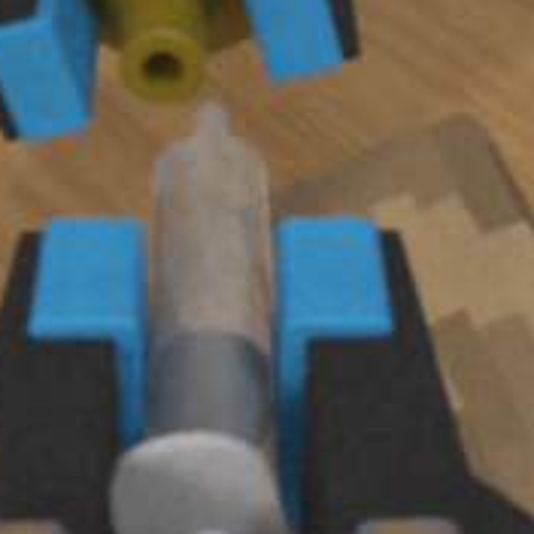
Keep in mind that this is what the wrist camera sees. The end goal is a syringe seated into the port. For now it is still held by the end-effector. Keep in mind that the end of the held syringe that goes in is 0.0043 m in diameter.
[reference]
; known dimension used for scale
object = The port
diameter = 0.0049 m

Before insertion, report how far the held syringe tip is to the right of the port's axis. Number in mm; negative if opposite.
5.3
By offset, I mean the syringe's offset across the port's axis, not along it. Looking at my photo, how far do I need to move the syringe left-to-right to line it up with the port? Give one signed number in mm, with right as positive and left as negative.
-5.3 mm
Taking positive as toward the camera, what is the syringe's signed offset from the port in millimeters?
-1.3 mm
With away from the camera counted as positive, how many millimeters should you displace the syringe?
-1.3 mm
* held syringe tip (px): (210, 115)
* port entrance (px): (162, 70)
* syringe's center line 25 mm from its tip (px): (210, 254)
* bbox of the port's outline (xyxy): [141, 51, 184, 88]
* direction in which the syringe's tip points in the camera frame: [-0.01, -0.61, 0.79]
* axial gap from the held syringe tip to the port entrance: 7.2 mm
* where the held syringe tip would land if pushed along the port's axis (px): (209, 81)
